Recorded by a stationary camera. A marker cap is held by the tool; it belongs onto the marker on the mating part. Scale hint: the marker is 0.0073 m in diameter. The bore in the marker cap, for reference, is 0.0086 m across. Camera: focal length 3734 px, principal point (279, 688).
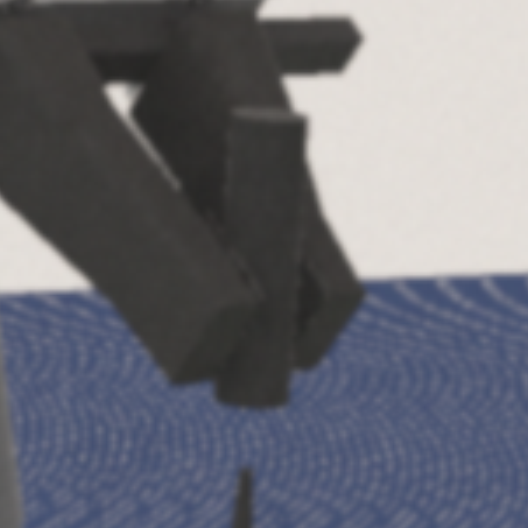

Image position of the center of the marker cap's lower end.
(251, 401)
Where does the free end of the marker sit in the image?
(246, 467)
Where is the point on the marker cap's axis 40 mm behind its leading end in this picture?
(269, 125)
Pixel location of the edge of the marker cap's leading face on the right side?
(289, 404)
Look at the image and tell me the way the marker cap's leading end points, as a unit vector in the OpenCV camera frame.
[-0.07, 0.95, 0.29]
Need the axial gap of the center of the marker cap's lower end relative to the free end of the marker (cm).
0.99 cm
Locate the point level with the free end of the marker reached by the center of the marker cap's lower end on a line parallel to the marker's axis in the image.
(246, 467)
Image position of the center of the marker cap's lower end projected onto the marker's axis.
(251, 401)
